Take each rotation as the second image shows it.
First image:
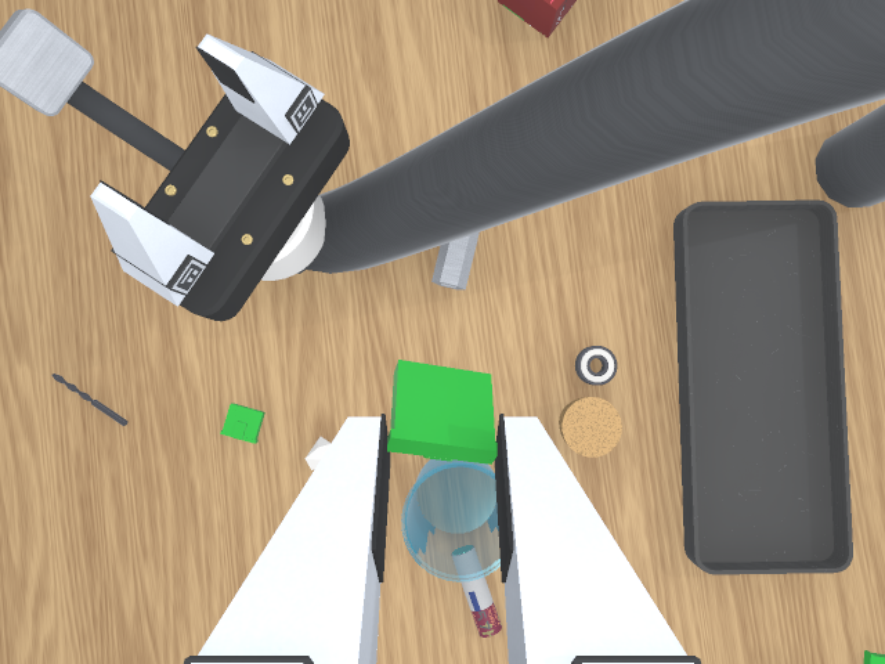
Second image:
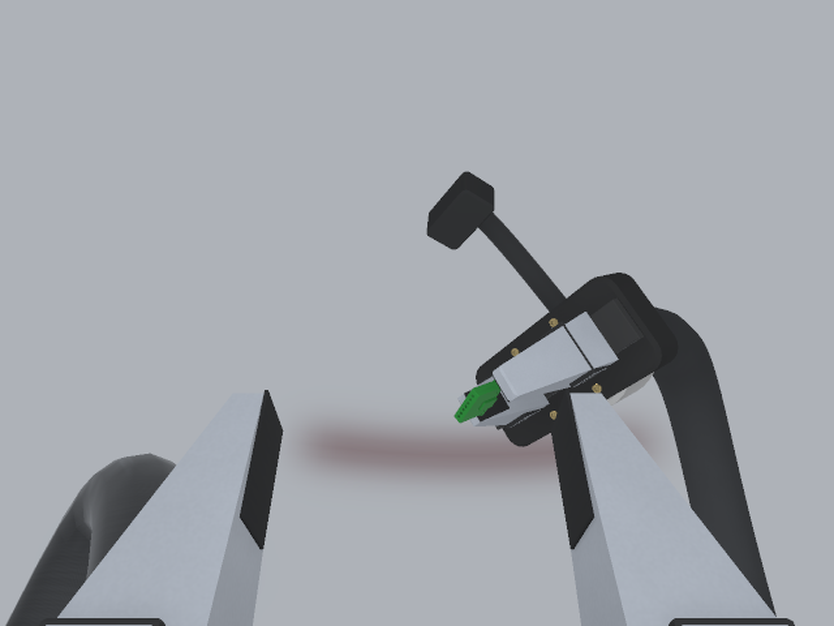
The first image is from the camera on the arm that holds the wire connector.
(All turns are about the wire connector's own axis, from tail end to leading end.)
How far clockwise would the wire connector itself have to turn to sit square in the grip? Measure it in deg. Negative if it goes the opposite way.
+15
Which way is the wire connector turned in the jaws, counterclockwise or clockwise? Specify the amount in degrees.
Counterclockwise, 15°
